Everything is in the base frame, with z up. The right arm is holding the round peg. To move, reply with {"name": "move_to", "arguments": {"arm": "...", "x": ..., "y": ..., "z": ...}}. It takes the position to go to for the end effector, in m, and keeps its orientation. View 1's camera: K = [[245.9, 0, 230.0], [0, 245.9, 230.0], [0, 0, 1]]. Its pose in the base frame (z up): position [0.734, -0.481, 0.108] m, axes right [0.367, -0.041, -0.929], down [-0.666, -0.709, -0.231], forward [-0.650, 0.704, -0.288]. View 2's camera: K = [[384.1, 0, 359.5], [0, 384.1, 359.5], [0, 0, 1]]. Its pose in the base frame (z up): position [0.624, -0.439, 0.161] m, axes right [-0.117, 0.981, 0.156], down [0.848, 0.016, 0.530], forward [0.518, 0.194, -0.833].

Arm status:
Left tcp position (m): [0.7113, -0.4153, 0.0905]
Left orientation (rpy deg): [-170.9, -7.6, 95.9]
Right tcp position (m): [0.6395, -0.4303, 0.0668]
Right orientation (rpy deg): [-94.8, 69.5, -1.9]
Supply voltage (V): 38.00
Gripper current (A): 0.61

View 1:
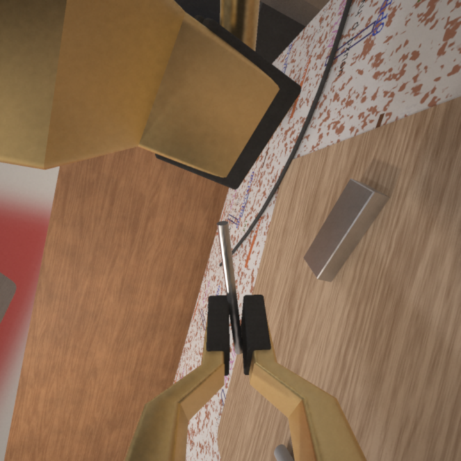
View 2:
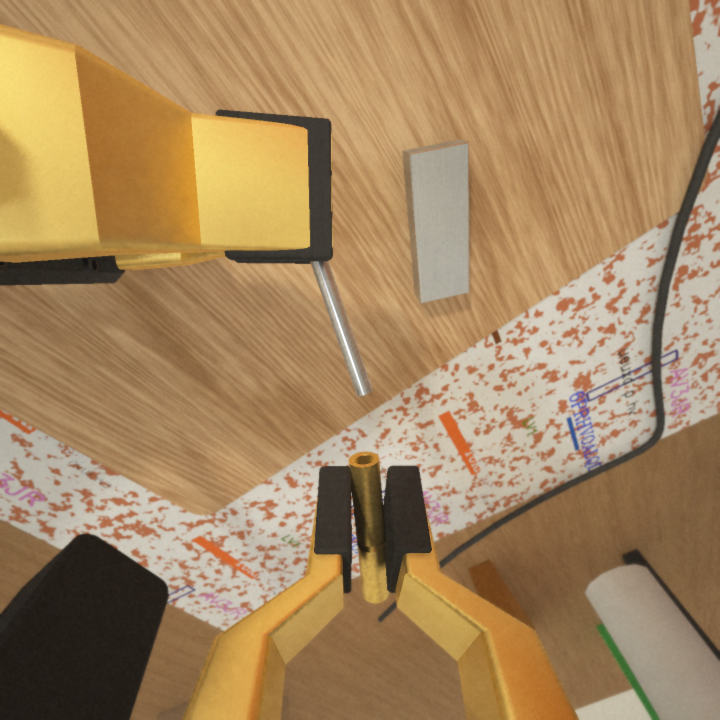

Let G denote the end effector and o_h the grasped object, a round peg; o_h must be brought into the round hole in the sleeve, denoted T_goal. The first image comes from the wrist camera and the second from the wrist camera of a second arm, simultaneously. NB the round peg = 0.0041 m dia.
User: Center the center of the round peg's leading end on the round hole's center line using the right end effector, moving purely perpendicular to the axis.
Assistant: {"name": "move_to", "arguments": {"arm": "right", "x": 0.6403, "y": -0.4317, "z": 0.0652}}
